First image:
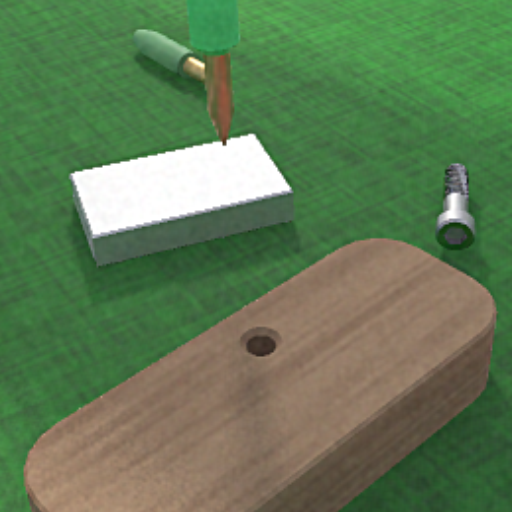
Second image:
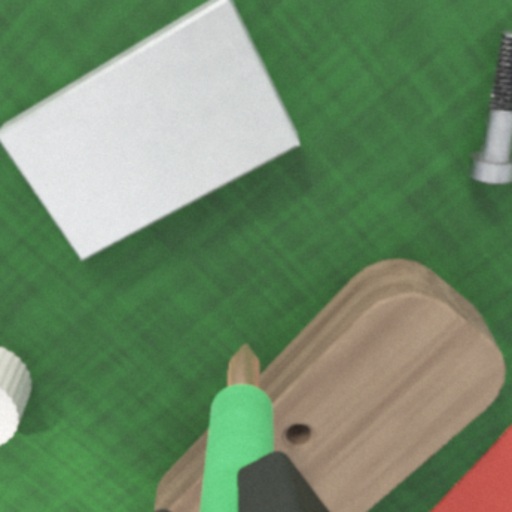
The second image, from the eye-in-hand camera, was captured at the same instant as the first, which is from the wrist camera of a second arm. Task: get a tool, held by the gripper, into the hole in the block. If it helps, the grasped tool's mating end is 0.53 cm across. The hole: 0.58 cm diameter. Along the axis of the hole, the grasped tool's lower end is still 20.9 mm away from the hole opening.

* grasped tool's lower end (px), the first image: (224, 145)
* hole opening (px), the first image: (260, 341)
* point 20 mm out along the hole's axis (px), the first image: (257, 257)
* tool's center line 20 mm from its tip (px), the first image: (216, 55)
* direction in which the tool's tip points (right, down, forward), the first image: [0.08, 0.84, 0.53]
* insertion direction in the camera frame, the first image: [0.06, 0.81, 0.58]
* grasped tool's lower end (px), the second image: (245, 345)
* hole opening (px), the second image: (298, 437)
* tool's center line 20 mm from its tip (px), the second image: (242, 401)
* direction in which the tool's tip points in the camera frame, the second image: [0.03, -0.51, 0.86]
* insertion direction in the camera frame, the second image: [0.00, -0.56, 0.83]
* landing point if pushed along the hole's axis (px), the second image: (244, 294)
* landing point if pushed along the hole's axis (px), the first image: (229, 226)

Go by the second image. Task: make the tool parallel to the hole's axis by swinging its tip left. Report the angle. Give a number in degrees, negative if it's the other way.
2

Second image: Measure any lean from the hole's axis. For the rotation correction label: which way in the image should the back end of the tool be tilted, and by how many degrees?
Right, 2°

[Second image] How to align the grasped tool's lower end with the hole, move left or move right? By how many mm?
9 mm right

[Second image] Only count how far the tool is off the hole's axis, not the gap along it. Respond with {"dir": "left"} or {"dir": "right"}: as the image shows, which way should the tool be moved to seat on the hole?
{"dir": "right"}

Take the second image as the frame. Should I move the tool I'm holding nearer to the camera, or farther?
I should move it farther.

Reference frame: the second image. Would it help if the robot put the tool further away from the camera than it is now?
Yes

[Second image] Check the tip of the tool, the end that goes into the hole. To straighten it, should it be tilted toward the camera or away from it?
Toward the camera

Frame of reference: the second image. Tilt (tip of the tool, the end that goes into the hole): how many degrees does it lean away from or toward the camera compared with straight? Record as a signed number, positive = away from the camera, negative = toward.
3°

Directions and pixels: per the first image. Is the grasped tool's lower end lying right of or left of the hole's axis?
left
